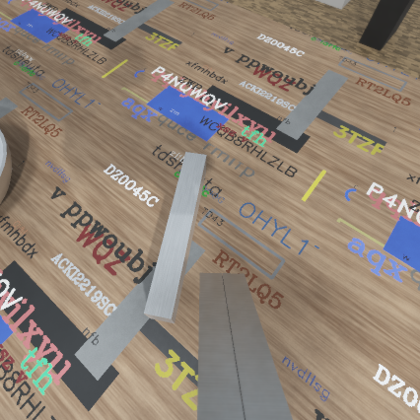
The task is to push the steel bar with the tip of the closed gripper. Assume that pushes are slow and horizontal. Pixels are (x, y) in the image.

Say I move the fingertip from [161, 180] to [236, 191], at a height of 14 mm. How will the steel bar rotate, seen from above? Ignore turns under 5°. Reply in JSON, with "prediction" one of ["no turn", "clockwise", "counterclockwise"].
{"prediction": "clockwise"}

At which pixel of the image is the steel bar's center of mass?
[180, 230]

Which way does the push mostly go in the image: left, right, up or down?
right
